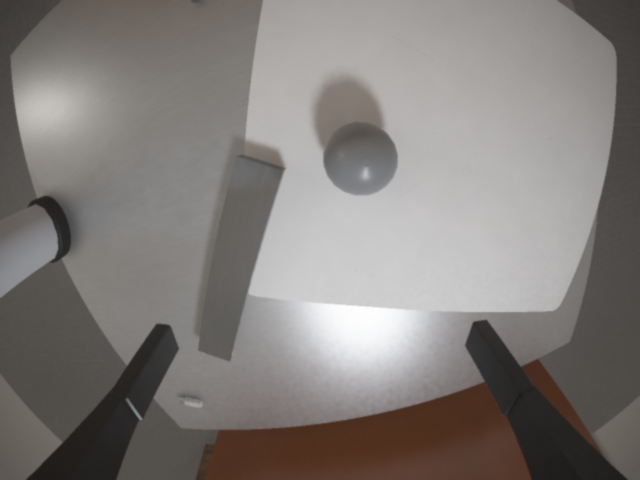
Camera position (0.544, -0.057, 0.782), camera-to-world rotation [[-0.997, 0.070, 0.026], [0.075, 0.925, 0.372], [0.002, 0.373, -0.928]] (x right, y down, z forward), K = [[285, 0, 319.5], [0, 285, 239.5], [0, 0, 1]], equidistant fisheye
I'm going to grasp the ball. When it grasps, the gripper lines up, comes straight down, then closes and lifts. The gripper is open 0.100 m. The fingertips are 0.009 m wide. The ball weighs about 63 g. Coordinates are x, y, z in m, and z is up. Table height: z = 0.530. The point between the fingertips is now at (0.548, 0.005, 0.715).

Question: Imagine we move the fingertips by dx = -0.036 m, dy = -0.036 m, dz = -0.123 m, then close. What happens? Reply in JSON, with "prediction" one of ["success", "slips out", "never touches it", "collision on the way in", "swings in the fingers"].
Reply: {"prediction": "never touches it"}
